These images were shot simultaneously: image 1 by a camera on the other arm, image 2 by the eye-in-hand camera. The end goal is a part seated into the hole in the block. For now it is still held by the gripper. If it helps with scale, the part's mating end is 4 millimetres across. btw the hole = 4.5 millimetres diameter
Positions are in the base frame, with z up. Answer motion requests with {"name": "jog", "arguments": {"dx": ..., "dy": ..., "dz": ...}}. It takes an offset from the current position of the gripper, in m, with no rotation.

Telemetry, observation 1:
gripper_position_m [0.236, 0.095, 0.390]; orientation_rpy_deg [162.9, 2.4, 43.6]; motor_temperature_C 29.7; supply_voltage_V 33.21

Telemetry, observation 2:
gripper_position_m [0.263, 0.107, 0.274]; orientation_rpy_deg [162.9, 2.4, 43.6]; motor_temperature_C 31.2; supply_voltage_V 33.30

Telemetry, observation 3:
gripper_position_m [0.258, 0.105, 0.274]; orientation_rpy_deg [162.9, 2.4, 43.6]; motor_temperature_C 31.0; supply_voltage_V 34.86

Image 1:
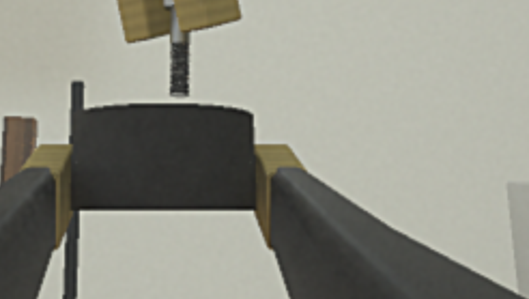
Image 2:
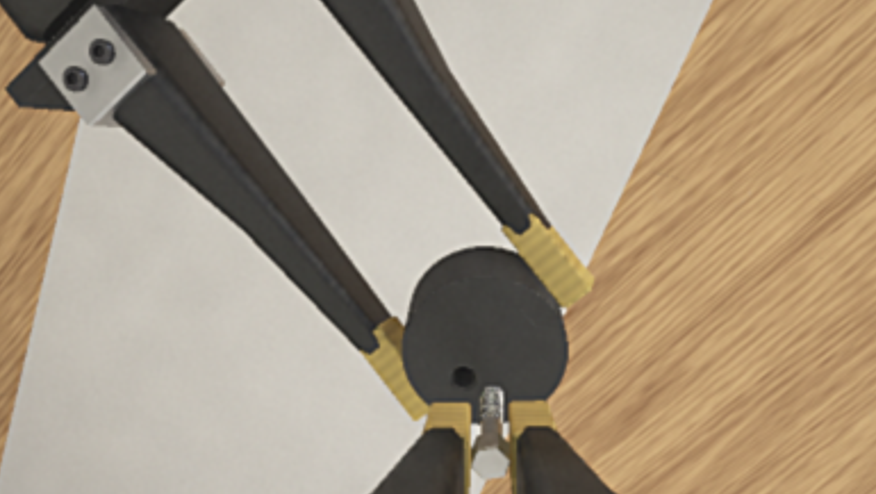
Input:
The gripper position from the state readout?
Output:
[0.258, 0.105, 0.274]

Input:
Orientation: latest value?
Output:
[162.9, 2.4, 43.6]
